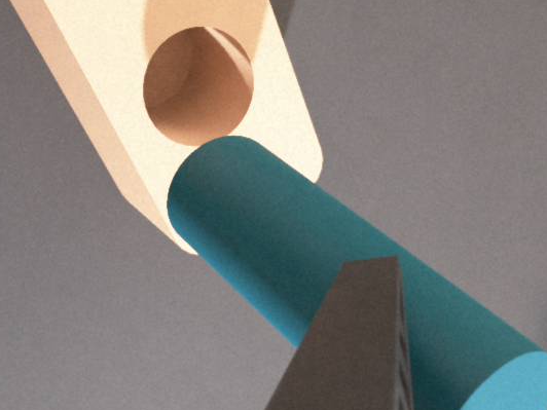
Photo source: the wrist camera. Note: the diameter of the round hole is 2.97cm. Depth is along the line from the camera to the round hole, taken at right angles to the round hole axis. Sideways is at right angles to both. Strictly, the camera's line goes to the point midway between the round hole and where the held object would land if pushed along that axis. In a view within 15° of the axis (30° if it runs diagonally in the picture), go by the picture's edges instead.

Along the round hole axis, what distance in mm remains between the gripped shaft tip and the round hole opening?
23 mm

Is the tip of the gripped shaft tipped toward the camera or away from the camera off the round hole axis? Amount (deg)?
toward, 5°

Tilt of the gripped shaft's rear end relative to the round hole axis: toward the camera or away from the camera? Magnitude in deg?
away, 5°

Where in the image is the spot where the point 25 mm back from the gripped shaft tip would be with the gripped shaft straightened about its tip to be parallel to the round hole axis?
(279, 233)

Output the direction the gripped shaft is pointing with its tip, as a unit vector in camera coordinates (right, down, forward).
[-0.64, -0.49, 0.59]

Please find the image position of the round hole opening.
(200, 88)

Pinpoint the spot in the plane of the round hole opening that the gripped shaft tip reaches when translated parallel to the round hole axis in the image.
(180, 162)

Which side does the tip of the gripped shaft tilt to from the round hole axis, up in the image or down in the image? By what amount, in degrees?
up, 3°

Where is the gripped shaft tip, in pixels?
(223, 192)
